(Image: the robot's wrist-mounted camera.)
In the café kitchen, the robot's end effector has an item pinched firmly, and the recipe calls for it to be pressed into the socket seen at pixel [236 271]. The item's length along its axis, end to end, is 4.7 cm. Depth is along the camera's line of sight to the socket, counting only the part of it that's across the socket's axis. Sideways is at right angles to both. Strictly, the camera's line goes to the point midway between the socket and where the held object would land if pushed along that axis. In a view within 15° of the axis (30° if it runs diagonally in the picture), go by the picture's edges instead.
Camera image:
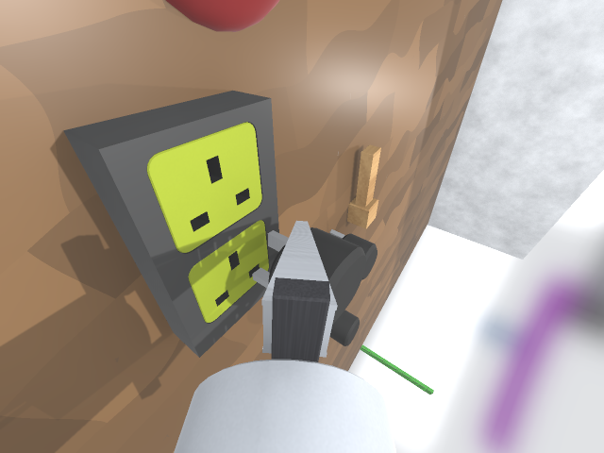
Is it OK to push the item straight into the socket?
Not yet. Roll the item 6° anticlockwise, as seen from its rear end. Shift the item 18 mm toward the bottom of the picture and 13 mm toward the viewer. Then slide it straight in.
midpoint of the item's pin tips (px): (270, 249)
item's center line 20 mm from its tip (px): (299, 264)
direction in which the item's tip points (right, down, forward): [-0.80, -0.35, 0.48]
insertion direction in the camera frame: [-0.80, -0.38, 0.46]
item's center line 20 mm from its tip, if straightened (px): (299, 265)
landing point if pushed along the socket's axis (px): (267, 247)
